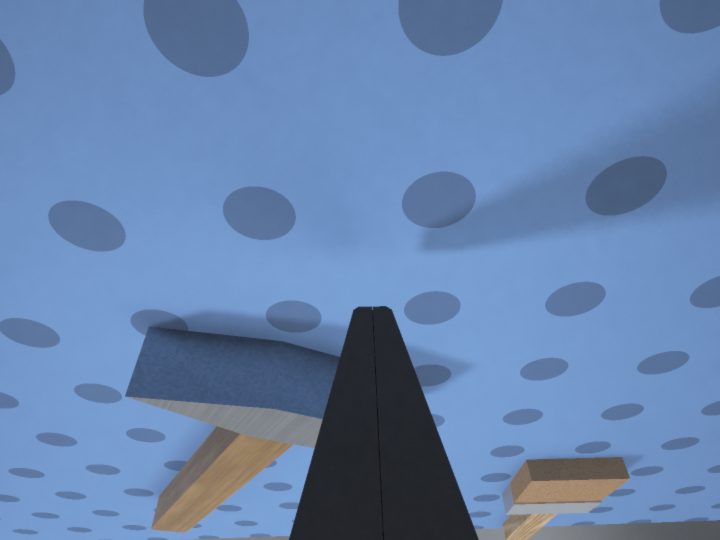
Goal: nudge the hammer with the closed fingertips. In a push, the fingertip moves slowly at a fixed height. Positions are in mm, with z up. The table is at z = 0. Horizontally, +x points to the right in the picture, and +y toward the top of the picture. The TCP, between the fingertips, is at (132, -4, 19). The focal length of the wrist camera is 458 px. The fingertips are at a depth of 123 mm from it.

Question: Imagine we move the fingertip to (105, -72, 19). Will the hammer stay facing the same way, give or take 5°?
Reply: Yes.
